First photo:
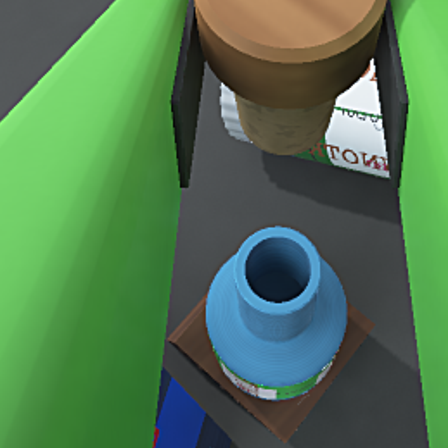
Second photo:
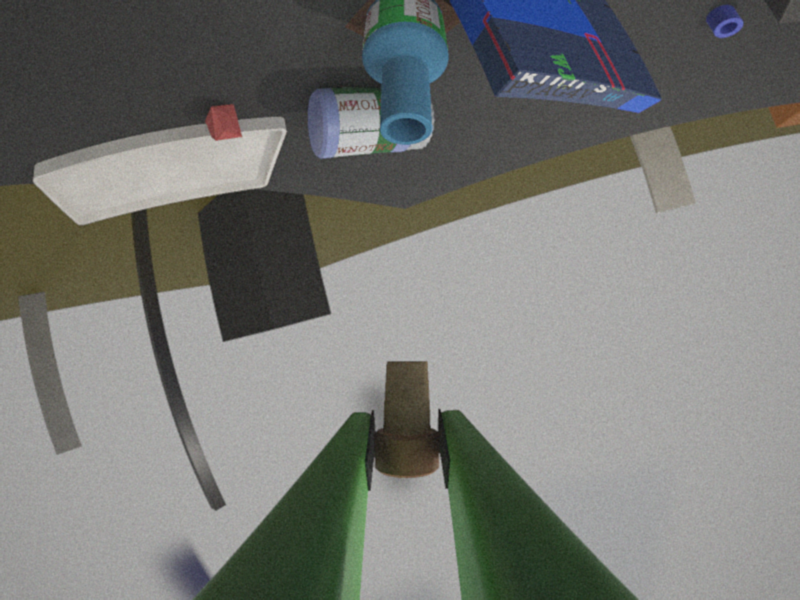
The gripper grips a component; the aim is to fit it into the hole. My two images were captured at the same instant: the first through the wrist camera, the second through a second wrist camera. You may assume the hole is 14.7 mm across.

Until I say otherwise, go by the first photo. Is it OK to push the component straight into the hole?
Yes. It's lined up and straight, so guide it straight in.
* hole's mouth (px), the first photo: (277, 269)
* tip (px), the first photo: (284, 112)
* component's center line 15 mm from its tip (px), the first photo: (287, 58)
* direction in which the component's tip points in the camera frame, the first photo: [0.00, 0.48, 0.88]
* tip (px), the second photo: (407, 361)
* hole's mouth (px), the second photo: (406, 130)
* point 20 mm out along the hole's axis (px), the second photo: (406, 175)
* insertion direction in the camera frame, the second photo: [0.00, -0.98, 0.19]
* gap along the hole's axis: 81.9 mm
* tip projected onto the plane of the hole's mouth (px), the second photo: (405, 130)
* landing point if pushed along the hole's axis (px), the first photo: (278, 268)
